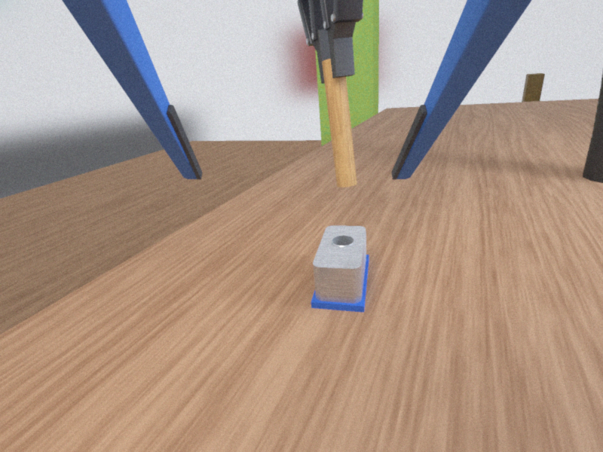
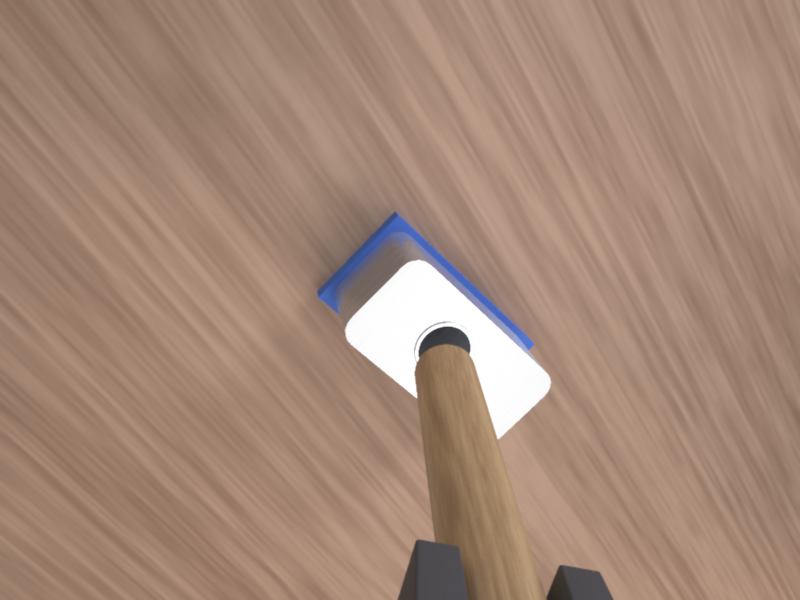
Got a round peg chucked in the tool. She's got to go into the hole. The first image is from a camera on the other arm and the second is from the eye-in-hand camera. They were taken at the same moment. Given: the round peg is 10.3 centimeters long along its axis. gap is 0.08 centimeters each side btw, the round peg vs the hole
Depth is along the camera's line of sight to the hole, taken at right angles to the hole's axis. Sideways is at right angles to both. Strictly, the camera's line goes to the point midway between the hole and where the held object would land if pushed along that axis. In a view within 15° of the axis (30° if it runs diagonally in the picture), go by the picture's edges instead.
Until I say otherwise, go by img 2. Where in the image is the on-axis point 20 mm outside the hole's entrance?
[459, 377]

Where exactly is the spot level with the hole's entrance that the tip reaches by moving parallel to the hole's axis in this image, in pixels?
[412, 311]

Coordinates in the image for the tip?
[445, 372]

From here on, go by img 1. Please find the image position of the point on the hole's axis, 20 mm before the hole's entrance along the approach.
[342, 220]

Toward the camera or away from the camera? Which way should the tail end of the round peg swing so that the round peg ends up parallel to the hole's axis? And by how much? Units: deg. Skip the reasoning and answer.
8° toward

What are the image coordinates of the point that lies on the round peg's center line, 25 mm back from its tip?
[343, 156]

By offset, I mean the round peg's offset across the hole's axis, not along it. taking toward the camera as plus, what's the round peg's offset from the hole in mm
-19.3 mm

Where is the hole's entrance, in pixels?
[342, 240]

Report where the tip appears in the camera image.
[346, 185]

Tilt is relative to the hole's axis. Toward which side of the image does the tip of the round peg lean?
Right

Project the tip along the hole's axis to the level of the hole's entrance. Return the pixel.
[348, 230]

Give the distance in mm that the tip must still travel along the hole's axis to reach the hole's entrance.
45.5 mm

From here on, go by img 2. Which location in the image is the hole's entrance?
[444, 350]

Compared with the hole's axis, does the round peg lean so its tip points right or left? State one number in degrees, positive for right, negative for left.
7

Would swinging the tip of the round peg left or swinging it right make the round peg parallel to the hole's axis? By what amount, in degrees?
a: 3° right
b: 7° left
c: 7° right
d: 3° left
b
